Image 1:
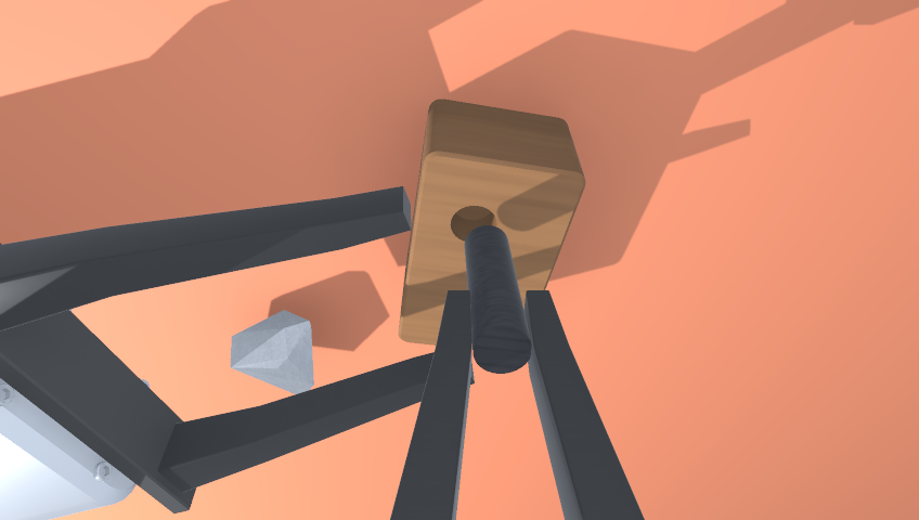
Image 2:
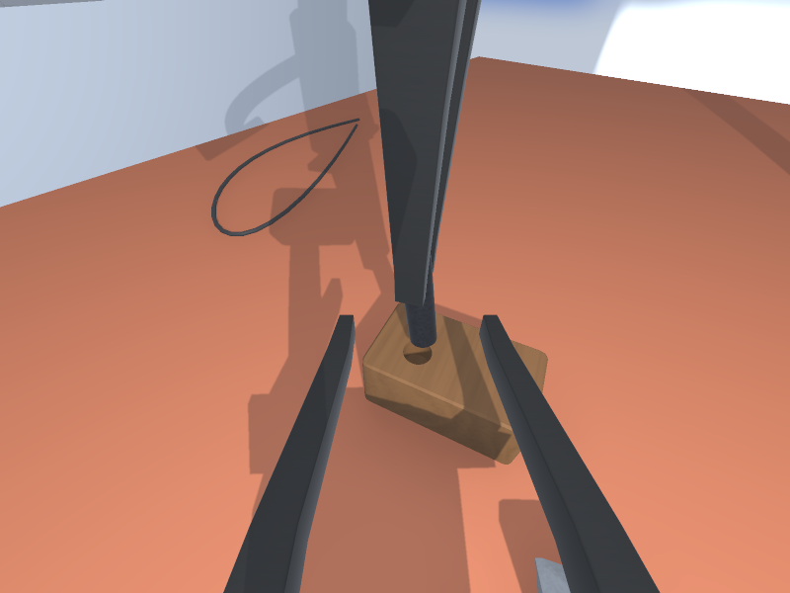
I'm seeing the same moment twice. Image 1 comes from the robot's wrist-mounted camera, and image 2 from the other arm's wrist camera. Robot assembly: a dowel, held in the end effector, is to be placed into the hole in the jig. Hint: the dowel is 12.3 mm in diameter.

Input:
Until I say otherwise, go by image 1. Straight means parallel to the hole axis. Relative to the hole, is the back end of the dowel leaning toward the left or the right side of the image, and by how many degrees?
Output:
Toward the right side, 2 degrees
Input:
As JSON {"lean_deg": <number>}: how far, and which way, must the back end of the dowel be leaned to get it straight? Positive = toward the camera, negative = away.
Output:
{"lean_deg": -10}
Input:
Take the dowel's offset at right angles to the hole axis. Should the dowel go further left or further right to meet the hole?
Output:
left
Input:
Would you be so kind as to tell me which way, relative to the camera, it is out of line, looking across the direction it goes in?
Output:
Away from the camera
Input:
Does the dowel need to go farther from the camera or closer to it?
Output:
Closer to the camera, by 1.5 mm.
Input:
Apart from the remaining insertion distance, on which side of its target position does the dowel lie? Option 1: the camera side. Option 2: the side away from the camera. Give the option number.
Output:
2
